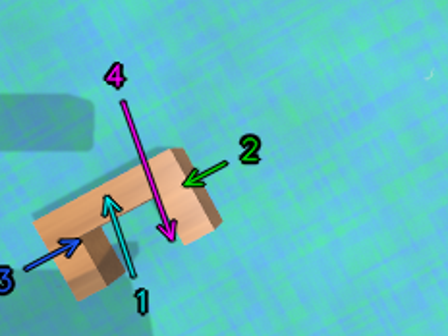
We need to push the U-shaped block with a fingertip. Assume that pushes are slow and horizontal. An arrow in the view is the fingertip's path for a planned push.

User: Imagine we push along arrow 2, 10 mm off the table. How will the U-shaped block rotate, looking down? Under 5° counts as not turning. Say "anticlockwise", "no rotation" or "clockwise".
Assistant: no rotation

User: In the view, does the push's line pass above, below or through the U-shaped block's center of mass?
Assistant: Through it

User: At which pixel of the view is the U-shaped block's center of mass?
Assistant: [128, 213]

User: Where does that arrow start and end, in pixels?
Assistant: From [225, 163] to [185, 184]
